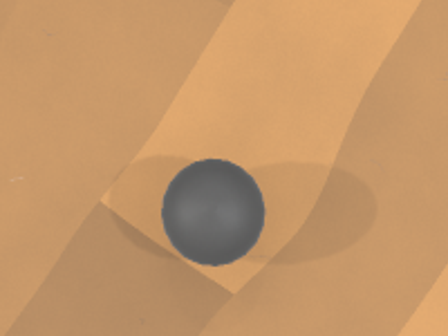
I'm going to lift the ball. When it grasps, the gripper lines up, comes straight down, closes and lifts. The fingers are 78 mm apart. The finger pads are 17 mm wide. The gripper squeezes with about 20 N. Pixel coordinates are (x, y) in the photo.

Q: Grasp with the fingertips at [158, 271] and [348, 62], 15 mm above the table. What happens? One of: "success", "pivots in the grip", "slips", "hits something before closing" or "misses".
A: success
